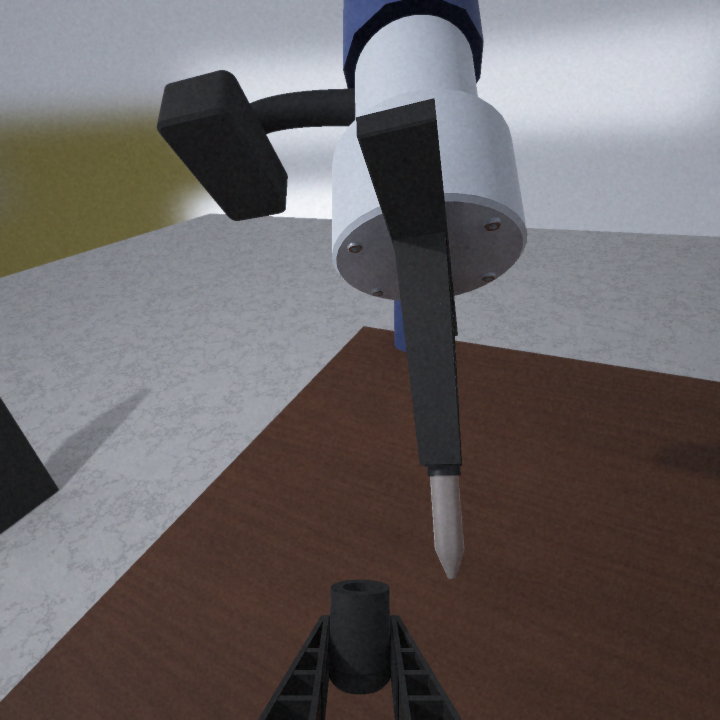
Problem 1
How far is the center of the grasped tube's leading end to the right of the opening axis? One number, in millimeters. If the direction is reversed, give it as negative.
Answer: 26.5

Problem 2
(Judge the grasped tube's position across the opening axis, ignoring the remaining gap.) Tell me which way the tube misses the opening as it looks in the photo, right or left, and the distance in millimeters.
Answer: Right, 26.5 millimeters

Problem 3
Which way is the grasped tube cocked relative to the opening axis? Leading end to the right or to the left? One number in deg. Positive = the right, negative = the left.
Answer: 1

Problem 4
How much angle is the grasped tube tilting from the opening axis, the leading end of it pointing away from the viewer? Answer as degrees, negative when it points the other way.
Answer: -1

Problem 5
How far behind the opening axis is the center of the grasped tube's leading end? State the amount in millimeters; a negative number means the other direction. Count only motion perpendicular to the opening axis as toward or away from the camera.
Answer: -6.2

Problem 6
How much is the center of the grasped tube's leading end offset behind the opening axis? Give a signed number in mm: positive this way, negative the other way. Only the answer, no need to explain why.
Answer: -6.2
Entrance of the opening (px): (359, 586)
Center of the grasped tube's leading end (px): (451, 578)
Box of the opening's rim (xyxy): [342, 582, 377, 591]
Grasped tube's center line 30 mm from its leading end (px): (443, 468)
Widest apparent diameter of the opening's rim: 35 px
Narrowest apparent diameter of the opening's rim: 9 px
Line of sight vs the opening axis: 77°
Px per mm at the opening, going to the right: 3.3
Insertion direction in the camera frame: [0.00, 0.96, -0.27]
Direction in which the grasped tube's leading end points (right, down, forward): [0.02, 0.95, -0.30]
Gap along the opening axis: 4.2 mm
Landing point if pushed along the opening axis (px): (452, 595)
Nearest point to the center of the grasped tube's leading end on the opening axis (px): (359, 571)
